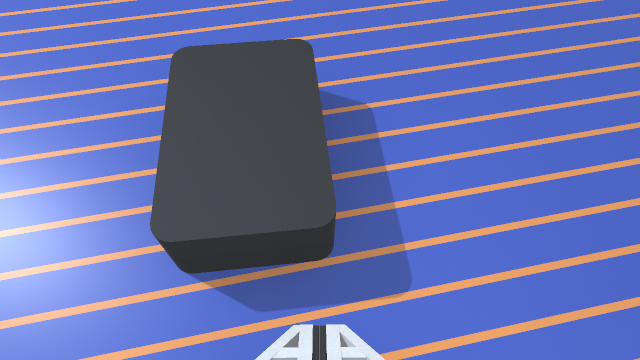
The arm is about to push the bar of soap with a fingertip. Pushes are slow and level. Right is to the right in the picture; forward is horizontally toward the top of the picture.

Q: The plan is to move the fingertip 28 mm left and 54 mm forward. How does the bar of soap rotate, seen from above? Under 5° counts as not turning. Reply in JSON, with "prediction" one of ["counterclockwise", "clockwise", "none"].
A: {"prediction": "clockwise"}

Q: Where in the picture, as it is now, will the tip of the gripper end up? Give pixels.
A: (234, 174)

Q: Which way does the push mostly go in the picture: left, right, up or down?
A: up
